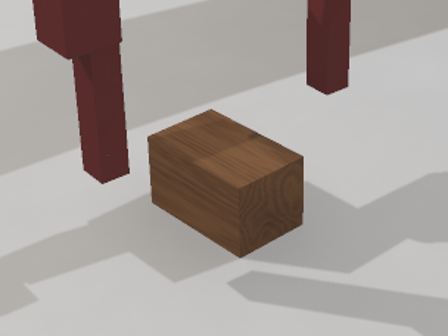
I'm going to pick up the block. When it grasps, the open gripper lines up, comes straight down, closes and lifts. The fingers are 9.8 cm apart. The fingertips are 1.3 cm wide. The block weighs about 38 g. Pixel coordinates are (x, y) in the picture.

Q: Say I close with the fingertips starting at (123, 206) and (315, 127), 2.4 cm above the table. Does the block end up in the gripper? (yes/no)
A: yes
